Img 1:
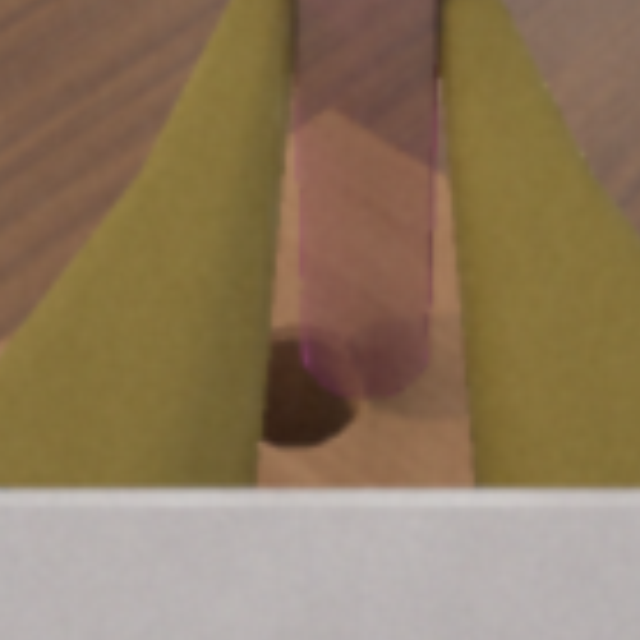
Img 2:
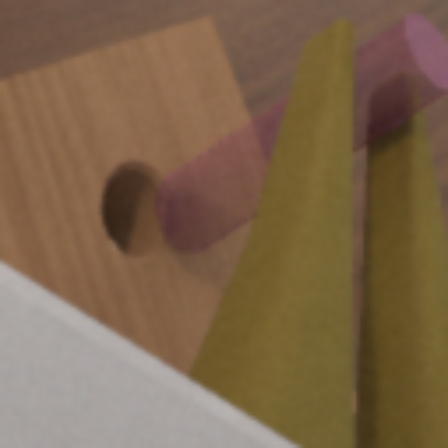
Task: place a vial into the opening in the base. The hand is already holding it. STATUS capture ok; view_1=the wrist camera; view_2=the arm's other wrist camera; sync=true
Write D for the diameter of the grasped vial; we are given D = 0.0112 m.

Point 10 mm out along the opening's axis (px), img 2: (188, 184)
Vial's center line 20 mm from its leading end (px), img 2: (283, 148)
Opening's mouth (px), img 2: (138, 209)
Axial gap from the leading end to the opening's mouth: 1.7 mm
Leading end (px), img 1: (366, 357)
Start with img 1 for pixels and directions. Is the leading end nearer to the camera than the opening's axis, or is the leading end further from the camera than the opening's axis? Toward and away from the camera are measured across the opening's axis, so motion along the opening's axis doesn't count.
Further
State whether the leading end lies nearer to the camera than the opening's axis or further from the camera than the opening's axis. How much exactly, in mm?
1.5 mm further
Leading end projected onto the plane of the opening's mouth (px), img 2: (172, 220)
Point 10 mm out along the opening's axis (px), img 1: (293, 307)
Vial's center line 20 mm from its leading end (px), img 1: (366, 169)
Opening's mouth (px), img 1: (296, 385)
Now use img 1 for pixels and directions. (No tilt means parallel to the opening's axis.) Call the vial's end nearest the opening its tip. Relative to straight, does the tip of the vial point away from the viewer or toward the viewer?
toward
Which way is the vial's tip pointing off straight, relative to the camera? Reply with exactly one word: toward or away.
toward
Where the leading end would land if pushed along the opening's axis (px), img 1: (365, 370)
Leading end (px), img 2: (180, 215)
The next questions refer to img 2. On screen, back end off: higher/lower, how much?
Higher, 5°
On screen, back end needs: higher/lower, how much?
Lower, 5°
